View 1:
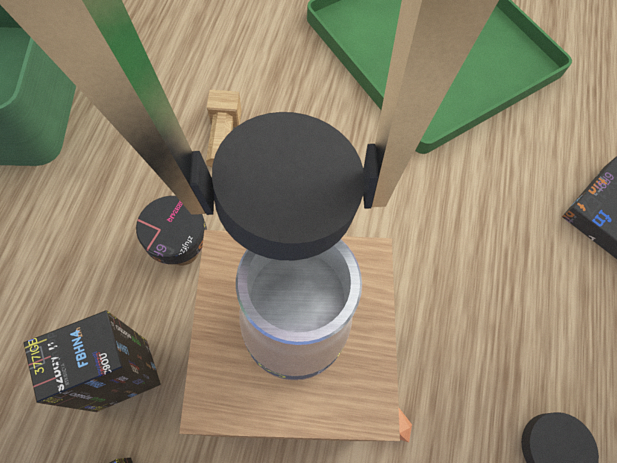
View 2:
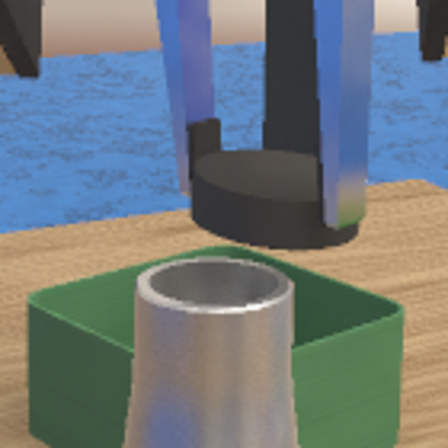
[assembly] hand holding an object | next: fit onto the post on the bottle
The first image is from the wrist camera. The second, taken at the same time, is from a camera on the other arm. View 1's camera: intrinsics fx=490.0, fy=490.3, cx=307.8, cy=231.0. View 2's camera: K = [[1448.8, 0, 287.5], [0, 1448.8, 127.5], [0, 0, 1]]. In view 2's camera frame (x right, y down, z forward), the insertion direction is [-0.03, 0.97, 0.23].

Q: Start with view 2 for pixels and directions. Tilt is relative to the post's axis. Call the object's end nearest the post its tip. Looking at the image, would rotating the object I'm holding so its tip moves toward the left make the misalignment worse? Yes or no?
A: Yes

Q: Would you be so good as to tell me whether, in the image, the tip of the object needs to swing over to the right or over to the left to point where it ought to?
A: It needs to swing 4.6° over to the right.

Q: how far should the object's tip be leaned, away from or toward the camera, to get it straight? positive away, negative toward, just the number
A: -1.8°

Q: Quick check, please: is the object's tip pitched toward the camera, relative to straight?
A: No

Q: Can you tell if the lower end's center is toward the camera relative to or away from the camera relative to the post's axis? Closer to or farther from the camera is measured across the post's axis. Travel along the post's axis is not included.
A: away

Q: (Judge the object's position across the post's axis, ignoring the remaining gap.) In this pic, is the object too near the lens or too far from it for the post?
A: Too far
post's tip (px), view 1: [299, 280]
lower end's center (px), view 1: [286, 195]
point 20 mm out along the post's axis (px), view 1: [301, 256]
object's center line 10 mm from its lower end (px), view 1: [289, 177]
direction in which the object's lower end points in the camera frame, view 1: [-0.12, 0.43, 0.90]
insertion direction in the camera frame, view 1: [-0.04, 0.39, 0.92]
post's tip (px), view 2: [213, 281]
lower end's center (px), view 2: [274, 221]
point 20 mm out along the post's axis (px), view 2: [215, 198]
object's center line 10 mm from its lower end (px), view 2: [278, 181]
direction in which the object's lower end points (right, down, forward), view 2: [-0.11, 0.96, 0.26]
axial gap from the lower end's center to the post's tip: 9.4 mm
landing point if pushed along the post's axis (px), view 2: [273, 257]
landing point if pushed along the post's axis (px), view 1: [286, 209]
